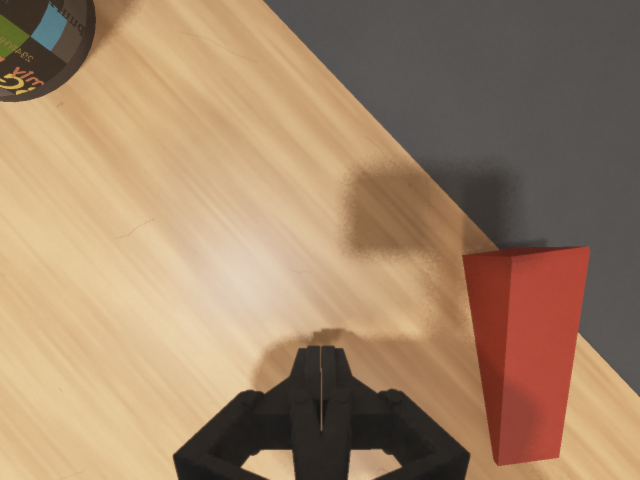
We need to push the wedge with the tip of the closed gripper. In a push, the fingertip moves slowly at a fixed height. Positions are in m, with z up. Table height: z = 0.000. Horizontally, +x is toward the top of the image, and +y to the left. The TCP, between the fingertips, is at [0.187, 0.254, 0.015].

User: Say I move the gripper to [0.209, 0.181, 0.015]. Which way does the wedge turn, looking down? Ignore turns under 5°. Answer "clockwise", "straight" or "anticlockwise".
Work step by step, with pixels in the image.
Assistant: The push goes from [320, 363] to [510, 304].
In the image, it goes mostly right.
The center of mass is at [520, 331]. Projected to the push's height, it's at [527, 334].
The push's line passes above the center of mass.
Pushing right, above the center of mass, turns it clockwise.
Answer: clockwise
